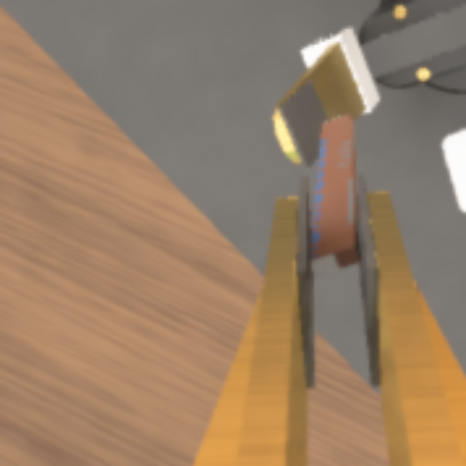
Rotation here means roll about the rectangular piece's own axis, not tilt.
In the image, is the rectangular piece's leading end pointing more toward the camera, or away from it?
away
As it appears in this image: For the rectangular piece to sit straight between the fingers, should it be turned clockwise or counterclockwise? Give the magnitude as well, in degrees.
clockwise, 19°
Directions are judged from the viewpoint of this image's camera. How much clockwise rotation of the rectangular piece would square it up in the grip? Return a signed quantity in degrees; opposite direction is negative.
19
